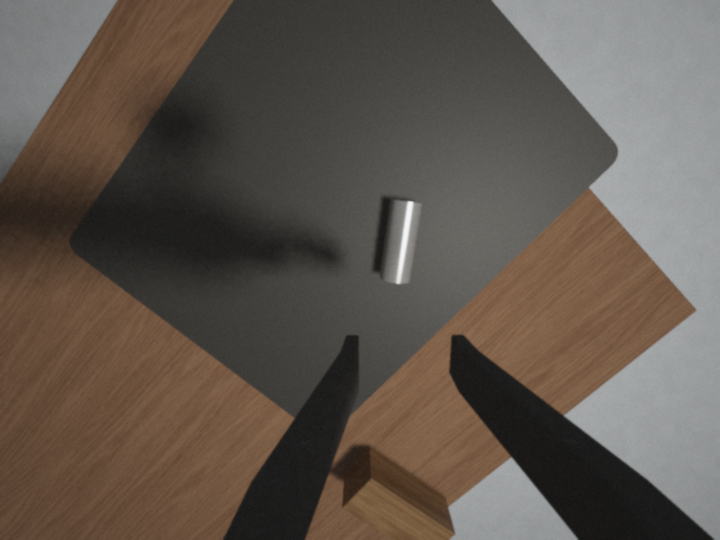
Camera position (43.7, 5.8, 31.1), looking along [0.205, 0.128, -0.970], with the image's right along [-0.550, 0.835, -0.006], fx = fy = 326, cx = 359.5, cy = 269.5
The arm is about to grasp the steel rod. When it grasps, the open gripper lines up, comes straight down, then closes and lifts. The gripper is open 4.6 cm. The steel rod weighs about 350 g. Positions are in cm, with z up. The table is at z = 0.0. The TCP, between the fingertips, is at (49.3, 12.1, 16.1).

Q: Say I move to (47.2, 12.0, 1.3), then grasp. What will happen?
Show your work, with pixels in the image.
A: Open fingertips: (372, 259) and (421, 259)
Their height above the table: 1.3 cm
Way in: clear.
The fingers overlap it by 1.6 cm from their tips.
Width at the pads: 3.0 cm
Once gripped, the pads press on it head-on.
Weight: about 350 g
Center of mass: (400, 241), 1.8 cm horizontally from the middle of where it's gripped
The pads can hold that.
Answer: It's held firmly, and lifts cleanly.

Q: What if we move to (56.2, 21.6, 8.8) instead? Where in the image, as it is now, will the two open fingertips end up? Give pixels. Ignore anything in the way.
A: (411, 434) and (469, 433)

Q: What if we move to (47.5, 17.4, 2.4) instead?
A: (419, 295) and (469, 295)

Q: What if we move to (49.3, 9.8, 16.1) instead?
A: (320, 331) and (412, 331)

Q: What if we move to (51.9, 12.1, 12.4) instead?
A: (337, 356) and (409, 356)

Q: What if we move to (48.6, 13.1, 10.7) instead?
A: (378, 314) and (447, 313)

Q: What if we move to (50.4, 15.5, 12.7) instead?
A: (395, 368) and (469, 368)

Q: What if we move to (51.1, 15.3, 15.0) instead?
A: (390, 397) and (472, 397)

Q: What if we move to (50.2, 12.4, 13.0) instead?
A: (356, 343) and (432, 343)
